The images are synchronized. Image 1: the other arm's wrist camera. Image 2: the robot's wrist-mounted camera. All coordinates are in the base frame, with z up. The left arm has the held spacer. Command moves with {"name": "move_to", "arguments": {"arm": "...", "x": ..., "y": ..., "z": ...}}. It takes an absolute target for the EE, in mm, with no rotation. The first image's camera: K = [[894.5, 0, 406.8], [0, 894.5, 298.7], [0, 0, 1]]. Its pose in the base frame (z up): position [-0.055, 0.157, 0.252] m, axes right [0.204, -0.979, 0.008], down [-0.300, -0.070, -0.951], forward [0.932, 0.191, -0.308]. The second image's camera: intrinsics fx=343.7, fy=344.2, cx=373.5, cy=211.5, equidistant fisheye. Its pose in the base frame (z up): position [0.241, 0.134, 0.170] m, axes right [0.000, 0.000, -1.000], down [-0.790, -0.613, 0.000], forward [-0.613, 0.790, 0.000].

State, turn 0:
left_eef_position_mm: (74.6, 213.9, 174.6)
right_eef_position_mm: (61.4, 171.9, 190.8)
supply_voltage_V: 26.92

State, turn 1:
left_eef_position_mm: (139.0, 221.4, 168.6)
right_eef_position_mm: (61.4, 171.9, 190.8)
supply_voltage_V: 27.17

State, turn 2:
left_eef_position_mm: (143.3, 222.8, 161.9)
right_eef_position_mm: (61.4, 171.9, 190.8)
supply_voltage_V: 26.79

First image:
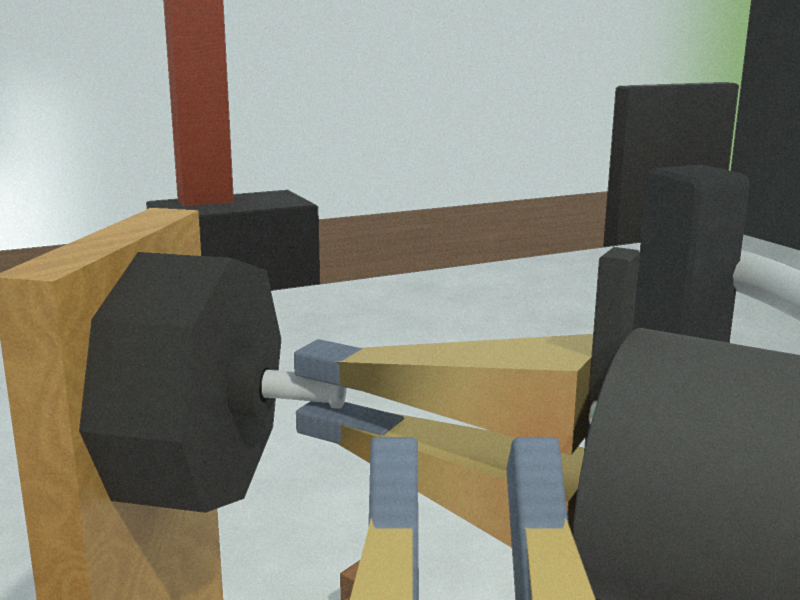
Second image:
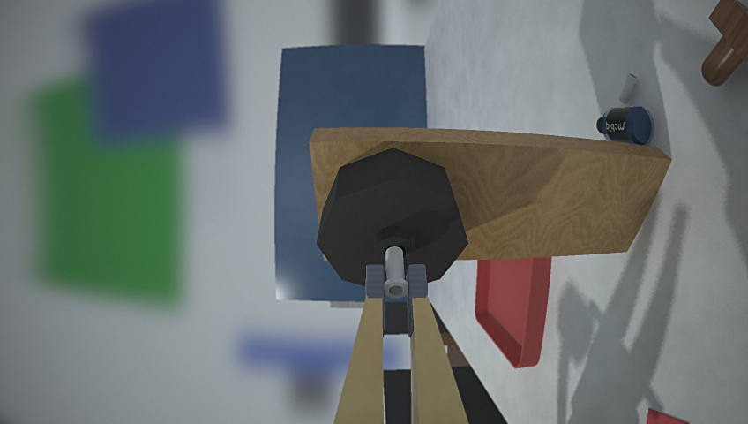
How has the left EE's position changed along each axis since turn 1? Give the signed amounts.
(4.3, 1.4, -6.7)
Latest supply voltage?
26.79 V
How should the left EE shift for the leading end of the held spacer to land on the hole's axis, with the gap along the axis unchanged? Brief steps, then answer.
Now at (143.3, 222.8, 161.9)
Move by (-0.3, 0.0, -0.3)
x: 143.3 - 0.3 = 143.0
y: 222.8 + 0.0 = 222.8
z: 161.9 - 0.3 = 161.6
Answer: {"name": "move_to", "arguments": {"arm": "left", "x": 143.0, "y": 222.8, "z": 161.6}}
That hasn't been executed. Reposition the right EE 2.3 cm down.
{"name": "move_to", "arguments": {"arm": "right", "x": 61.4, "y": 171.9, "z": 167.8}}
